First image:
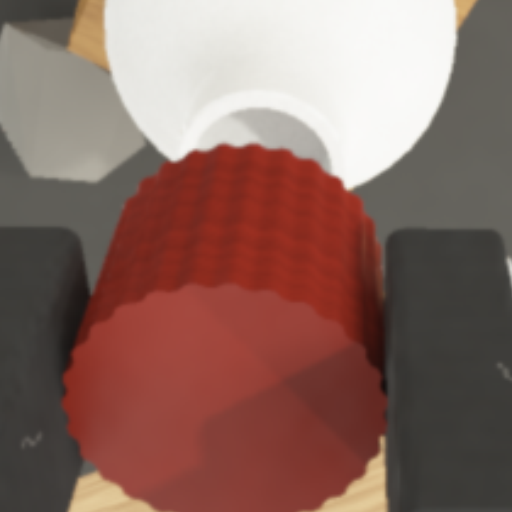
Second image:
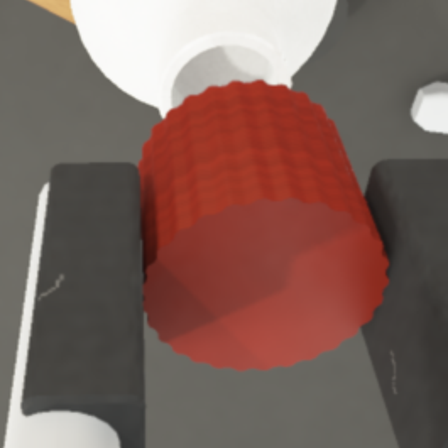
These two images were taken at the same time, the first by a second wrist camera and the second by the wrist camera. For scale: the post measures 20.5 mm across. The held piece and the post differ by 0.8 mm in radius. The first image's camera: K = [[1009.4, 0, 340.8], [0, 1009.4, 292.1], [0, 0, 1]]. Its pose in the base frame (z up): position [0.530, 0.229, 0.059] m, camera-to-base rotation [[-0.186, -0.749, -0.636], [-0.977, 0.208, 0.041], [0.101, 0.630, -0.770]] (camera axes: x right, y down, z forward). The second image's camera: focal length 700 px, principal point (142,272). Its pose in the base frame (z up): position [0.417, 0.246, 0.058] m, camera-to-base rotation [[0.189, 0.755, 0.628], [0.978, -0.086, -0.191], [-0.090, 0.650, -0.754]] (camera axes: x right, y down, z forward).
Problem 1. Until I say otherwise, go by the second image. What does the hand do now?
It's lined up and straight, so slide it straight on.

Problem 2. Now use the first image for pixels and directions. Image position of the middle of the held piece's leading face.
(248,261)

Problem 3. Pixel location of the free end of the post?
(261,172)

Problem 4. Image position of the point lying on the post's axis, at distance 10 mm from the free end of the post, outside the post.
(255,216)

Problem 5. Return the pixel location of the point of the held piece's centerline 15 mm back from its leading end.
(235,354)

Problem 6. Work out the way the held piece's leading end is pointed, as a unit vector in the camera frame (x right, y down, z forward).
[0.01, -0.58, 0.81]

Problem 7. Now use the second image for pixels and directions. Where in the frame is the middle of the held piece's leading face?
(239,171)

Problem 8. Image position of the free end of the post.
(224,95)

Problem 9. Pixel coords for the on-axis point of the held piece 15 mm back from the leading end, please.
(253,246)

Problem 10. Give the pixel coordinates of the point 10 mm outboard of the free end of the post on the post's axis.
(231,131)

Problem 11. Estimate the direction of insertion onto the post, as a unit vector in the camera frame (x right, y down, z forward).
[-0.02, -0.70, 0.72]

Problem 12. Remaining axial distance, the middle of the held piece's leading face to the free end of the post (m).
0.019 m

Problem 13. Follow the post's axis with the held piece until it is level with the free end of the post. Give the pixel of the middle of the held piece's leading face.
(224,97)

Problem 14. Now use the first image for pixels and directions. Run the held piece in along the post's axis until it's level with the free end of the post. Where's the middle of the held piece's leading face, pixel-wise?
(261,170)
